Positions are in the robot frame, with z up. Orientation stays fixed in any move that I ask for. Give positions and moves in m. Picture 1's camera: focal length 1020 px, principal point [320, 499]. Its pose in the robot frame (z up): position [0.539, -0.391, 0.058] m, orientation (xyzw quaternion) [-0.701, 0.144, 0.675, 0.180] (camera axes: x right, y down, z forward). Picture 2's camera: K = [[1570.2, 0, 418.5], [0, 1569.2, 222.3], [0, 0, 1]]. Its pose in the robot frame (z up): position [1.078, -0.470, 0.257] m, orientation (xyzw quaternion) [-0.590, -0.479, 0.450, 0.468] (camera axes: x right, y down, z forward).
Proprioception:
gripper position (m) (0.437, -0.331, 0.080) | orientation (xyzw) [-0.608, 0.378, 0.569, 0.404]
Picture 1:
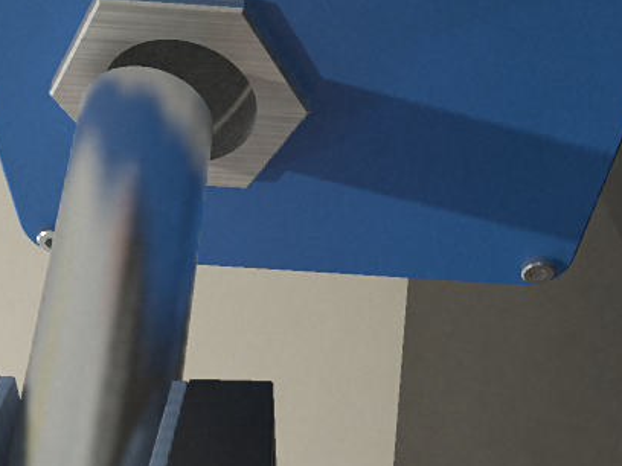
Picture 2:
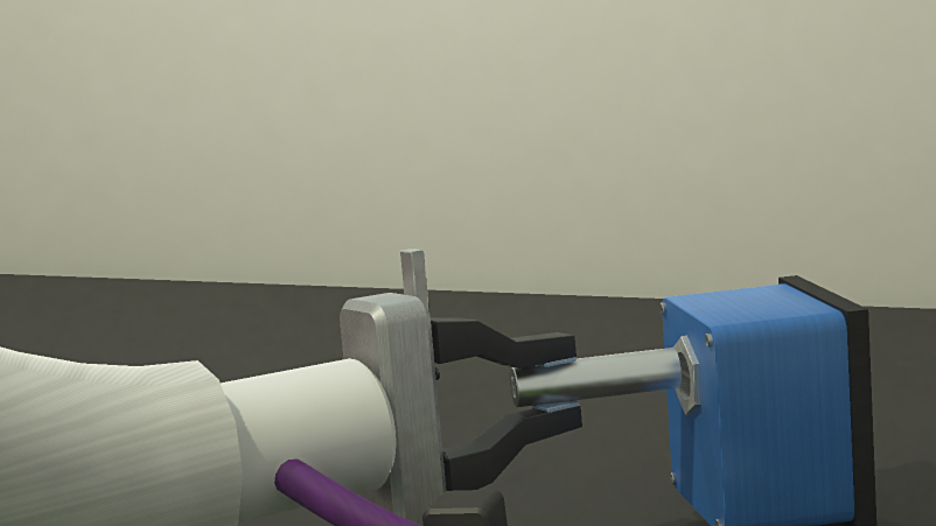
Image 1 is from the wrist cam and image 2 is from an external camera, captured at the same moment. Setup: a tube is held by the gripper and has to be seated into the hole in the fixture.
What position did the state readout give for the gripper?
(0.437, -0.331, 0.080)
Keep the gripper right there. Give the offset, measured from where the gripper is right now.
(0.000, 0.000, 0.000)
